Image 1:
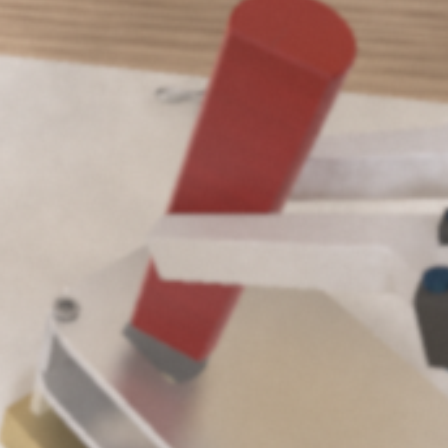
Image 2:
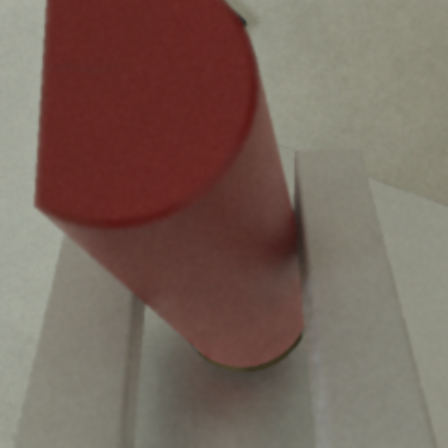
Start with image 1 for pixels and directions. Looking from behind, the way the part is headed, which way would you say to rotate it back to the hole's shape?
Clockwise.
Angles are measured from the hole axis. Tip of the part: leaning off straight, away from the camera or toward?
Away
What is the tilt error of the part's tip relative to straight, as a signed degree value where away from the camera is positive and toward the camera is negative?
+7°
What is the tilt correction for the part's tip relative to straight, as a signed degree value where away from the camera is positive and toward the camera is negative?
-7°
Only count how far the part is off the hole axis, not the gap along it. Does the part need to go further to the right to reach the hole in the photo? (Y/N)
N
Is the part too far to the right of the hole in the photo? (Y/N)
Y
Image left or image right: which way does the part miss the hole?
Image right
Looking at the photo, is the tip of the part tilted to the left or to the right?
To the left.
